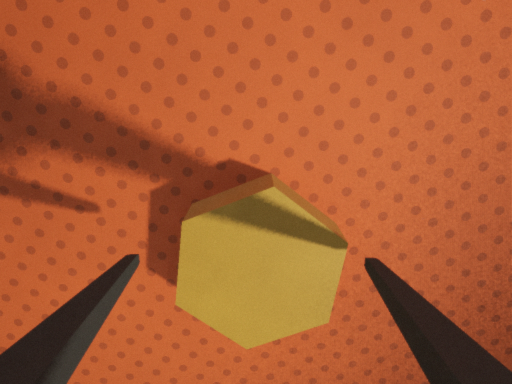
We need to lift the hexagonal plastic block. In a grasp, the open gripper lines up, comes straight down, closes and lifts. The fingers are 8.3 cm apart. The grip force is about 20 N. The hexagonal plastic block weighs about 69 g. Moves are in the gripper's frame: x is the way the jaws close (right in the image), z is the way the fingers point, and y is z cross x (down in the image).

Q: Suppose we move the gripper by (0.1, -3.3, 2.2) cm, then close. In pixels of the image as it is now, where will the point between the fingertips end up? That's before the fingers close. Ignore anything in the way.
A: (257, 160)

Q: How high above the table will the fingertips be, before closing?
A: 0.8 cm

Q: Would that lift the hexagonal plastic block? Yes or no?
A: No
